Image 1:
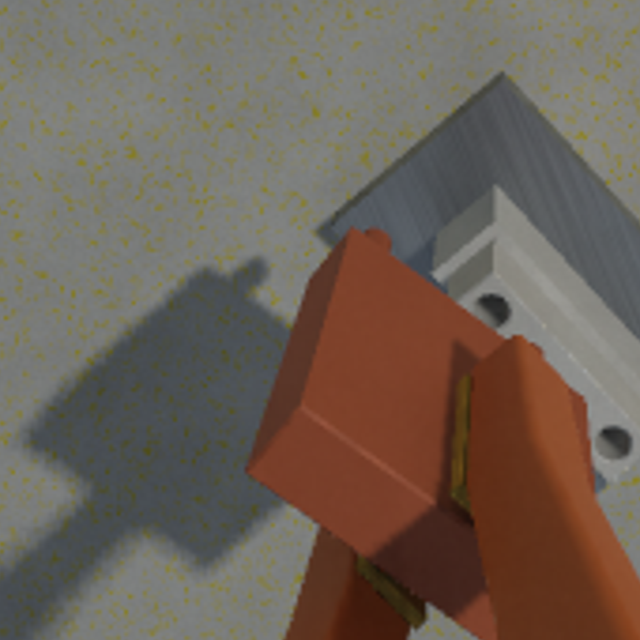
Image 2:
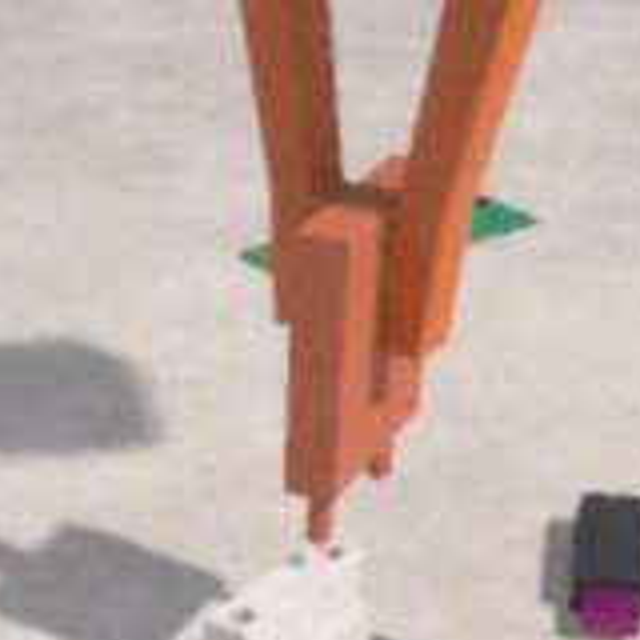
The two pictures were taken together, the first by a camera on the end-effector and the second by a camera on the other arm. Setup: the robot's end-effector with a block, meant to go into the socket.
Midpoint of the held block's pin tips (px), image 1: (452, 299)
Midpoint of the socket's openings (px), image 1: (552, 379)
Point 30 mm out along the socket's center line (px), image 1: (560, 498)
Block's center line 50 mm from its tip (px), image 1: (431, 513)
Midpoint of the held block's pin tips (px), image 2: (349, 507)
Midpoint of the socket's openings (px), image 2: (286, 581)
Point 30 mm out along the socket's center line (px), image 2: (295, 428)
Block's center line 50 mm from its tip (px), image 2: (368, 233)
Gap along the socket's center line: 5.6 mm
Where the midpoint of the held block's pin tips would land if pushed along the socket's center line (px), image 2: (346, 533)
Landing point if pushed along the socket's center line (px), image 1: (453, 282)
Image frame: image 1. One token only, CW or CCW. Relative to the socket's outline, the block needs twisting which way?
CW
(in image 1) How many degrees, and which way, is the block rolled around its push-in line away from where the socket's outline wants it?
11° counterclockwise.
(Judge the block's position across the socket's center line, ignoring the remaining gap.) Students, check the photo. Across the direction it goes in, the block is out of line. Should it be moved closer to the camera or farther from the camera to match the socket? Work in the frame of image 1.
Farther
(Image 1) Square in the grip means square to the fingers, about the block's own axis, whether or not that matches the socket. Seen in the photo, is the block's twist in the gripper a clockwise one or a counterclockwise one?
It's a counterclockwise twist.
